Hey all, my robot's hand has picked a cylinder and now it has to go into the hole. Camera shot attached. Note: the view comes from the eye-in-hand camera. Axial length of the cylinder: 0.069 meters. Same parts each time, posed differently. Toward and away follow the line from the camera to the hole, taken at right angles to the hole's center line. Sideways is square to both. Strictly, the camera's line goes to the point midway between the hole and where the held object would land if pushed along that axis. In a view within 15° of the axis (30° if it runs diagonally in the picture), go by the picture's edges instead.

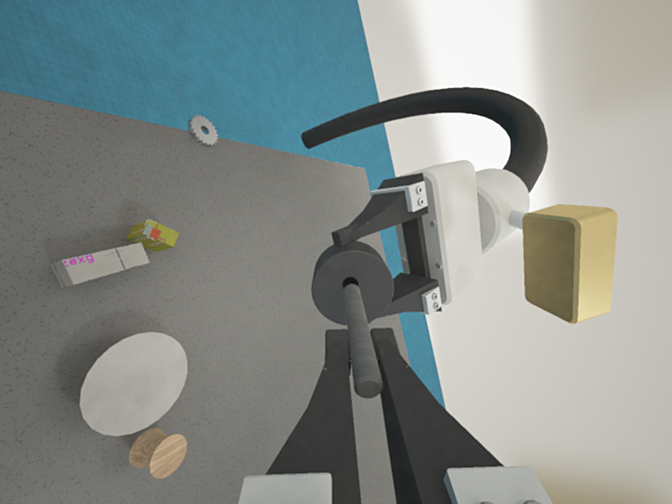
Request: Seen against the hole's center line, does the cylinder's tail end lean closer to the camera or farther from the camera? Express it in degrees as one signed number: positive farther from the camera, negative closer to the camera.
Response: 0
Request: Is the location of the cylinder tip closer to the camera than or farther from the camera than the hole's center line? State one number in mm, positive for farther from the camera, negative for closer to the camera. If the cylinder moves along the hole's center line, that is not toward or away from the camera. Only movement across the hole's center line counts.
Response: 0.0
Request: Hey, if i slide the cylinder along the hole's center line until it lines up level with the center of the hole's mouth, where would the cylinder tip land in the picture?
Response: (350, 284)
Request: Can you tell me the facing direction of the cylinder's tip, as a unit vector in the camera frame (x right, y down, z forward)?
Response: [-0.02, -0.29, 0.96]

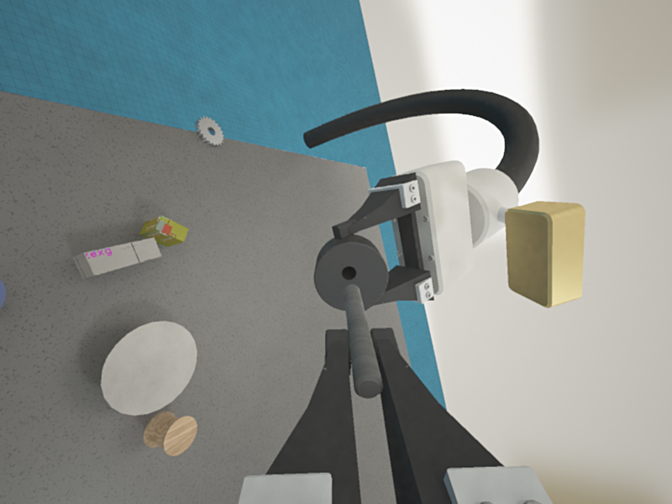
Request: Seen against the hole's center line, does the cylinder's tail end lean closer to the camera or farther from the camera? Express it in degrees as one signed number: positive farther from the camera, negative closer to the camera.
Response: 0
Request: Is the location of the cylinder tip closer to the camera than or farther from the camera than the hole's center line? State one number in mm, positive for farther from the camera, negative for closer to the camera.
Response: 0.1
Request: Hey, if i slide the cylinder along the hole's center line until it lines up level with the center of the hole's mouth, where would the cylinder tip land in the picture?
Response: (348, 273)
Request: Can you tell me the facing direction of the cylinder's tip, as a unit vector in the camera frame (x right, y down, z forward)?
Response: [-0.02, -0.29, 0.96]

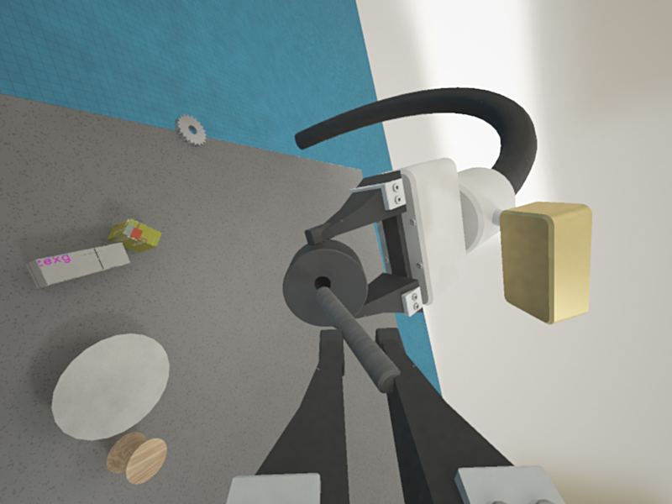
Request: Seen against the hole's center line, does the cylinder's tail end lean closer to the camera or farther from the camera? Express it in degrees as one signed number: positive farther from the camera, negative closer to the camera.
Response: -2
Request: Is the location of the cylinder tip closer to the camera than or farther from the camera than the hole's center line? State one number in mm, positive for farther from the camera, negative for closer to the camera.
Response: 2.7
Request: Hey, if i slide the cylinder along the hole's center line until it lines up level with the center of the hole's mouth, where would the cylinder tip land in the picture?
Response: (322, 288)
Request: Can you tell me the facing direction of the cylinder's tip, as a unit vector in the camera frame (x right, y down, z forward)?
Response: [-0.36, -0.26, 0.89]

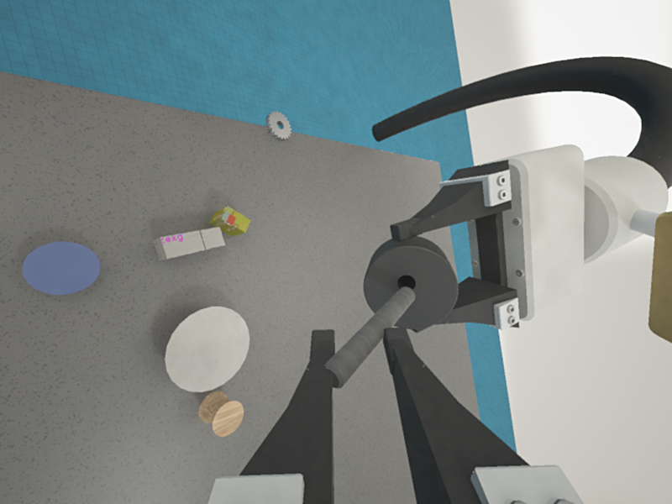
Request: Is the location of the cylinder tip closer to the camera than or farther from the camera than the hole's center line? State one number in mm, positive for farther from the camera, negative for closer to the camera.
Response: 4.8
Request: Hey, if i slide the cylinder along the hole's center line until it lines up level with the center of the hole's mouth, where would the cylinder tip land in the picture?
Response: (407, 291)
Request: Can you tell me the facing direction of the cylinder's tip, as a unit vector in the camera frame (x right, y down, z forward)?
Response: [0.58, -0.28, 0.76]

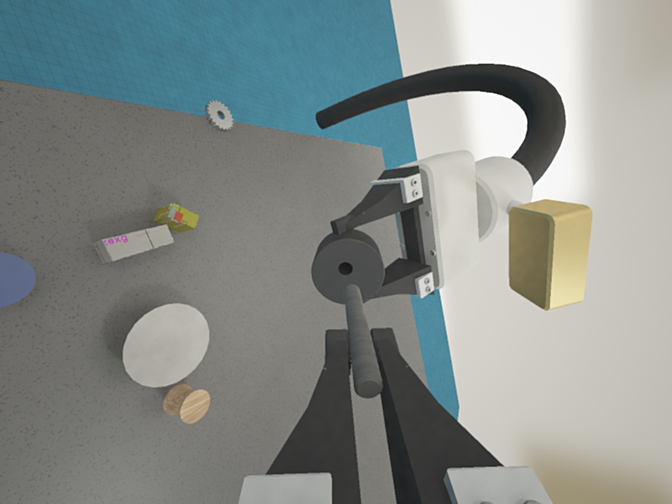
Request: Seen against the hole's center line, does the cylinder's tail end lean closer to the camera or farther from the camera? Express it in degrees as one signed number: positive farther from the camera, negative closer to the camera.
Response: -5
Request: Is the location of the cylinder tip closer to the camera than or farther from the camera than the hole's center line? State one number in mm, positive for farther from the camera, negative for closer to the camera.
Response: -0.3
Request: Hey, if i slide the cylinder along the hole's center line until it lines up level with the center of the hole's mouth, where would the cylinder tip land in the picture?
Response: (351, 268)
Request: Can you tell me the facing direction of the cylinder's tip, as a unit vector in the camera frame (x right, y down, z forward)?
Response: [-0.02, -0.29, 0.96]

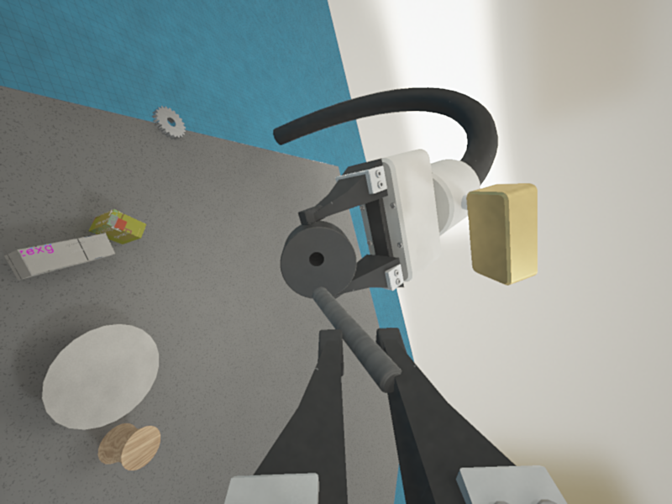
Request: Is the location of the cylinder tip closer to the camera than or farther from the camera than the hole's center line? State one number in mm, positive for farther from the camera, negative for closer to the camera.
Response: 11.0
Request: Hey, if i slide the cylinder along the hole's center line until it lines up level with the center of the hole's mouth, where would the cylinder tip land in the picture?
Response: (317, 275)
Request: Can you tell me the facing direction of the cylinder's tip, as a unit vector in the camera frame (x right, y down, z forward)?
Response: [-0.40, -0.26, 0.88]

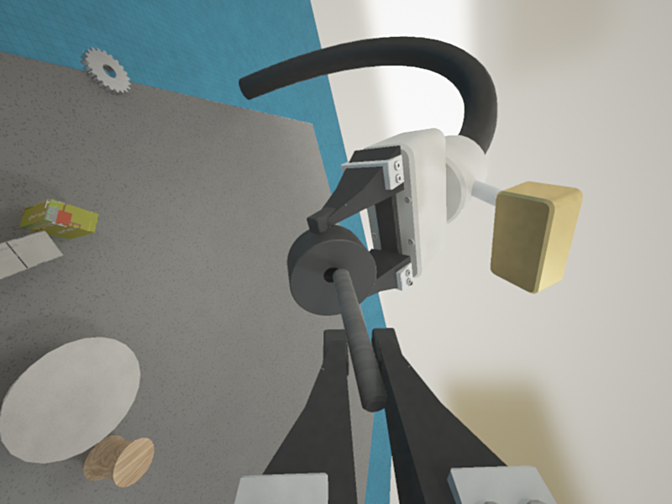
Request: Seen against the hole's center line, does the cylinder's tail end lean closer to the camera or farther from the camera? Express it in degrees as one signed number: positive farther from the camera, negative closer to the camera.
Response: 5
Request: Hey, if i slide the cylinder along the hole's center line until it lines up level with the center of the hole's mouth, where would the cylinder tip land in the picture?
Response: (339, 272)
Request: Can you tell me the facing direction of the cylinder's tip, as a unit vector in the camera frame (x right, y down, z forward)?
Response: [-0.15, -0.54, 0.83]

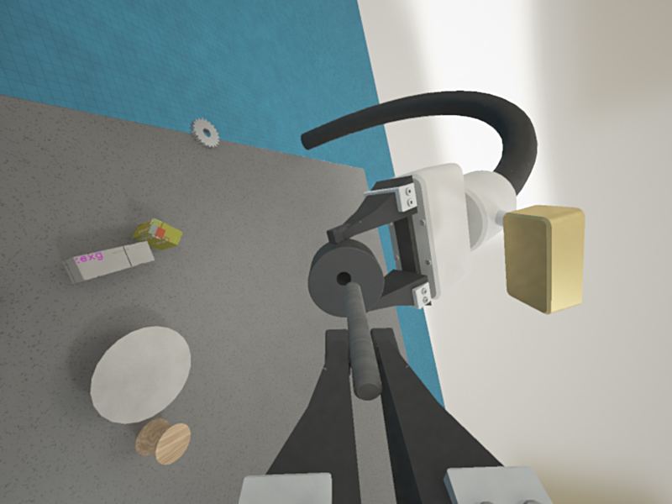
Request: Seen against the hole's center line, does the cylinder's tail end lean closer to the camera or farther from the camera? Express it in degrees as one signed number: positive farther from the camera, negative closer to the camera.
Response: 2
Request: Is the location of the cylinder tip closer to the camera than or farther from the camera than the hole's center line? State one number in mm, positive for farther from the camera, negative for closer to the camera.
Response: -2.5
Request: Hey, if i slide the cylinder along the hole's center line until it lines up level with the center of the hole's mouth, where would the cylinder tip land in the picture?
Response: (349, 274)
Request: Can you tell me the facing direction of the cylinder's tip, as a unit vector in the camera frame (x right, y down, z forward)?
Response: [-0.01, -0.33, 0.94]
